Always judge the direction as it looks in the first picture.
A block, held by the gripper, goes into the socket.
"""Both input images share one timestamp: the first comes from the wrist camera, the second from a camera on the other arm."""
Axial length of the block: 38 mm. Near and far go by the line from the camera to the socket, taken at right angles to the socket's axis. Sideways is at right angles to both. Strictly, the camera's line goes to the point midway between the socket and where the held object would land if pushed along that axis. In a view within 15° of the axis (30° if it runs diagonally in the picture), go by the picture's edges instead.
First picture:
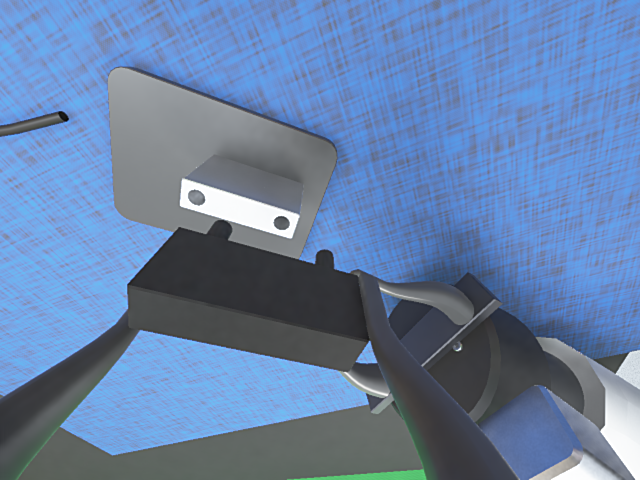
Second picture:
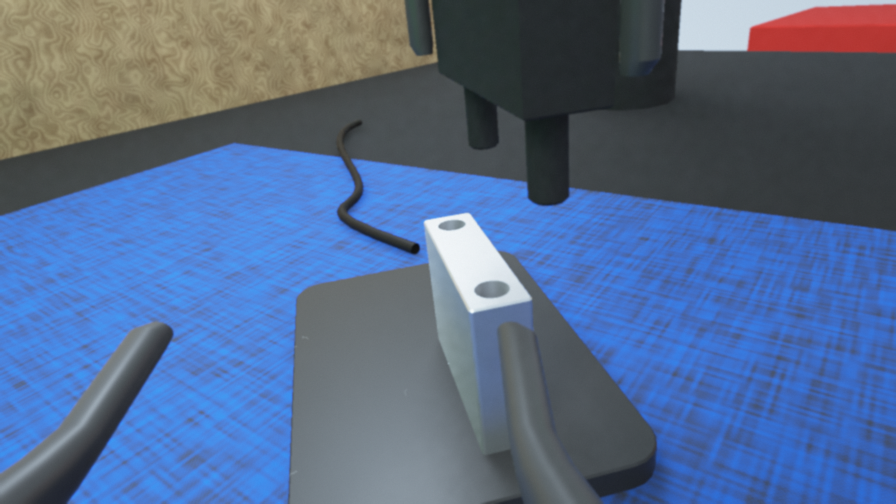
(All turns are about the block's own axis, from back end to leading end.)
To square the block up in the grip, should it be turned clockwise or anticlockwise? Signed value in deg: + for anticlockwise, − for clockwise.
+19
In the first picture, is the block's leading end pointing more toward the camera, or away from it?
away
